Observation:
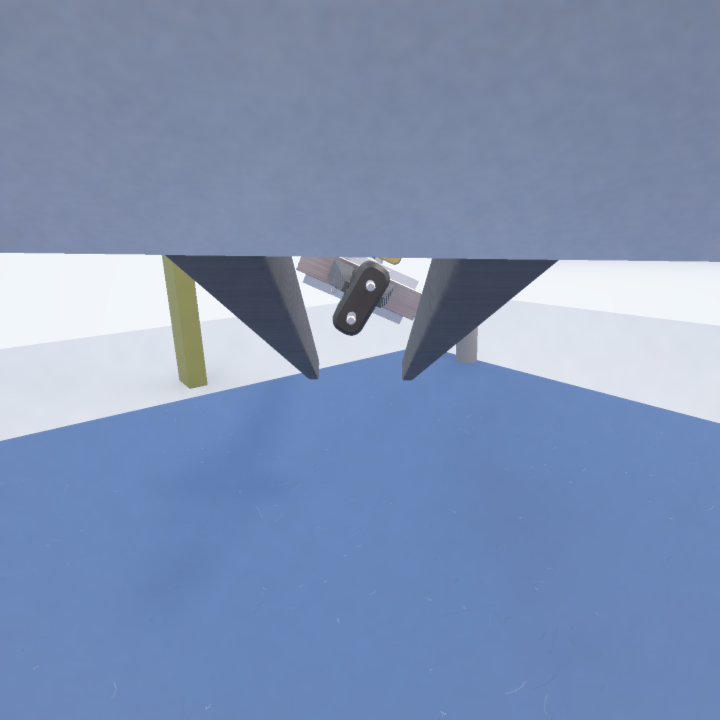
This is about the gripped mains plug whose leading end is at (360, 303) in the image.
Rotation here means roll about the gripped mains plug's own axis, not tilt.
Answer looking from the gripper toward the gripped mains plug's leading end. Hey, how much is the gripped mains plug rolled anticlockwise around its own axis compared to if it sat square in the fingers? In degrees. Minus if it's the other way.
7.0
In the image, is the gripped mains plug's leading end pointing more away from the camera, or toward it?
Toward
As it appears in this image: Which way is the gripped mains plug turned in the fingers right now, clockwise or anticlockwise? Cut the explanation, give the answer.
Clockwise
